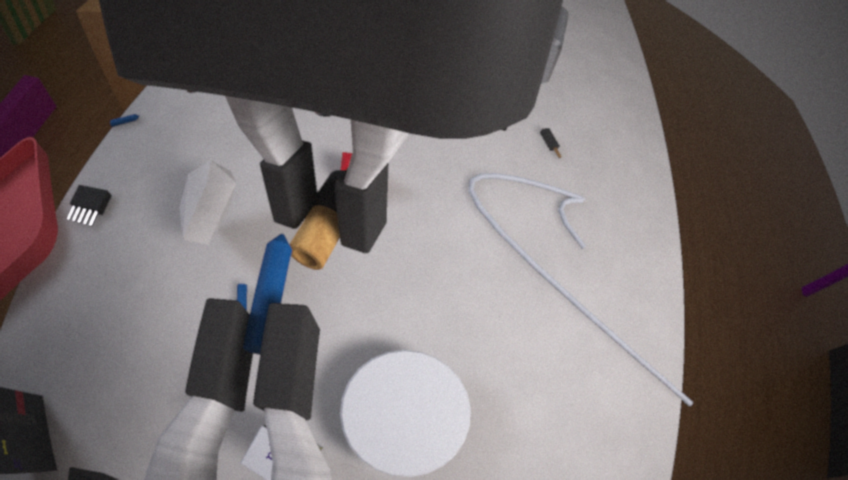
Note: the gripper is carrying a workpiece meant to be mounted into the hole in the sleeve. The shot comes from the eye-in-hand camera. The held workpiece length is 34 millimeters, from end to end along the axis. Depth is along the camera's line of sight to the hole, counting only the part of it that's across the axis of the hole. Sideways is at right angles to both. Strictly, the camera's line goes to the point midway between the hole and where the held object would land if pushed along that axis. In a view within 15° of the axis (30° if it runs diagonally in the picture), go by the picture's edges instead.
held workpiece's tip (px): (282, 235)
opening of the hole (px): (304, 258)
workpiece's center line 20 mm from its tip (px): (267, 298)
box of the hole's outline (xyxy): [292, 250, 316, 266]
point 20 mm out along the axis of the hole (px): (272, 315)
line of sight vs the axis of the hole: 68°
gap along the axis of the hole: 0.4 mm
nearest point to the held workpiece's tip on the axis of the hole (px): (304, 259)
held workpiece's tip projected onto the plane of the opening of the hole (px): (283, 234)

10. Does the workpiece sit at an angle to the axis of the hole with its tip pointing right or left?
left

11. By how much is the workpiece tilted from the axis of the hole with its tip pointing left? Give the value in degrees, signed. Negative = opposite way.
16

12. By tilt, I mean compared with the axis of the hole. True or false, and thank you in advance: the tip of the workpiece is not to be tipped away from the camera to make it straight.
True

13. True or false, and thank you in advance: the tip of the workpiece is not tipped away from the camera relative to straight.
False

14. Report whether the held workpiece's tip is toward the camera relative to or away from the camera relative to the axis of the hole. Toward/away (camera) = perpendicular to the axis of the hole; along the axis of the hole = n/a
toward
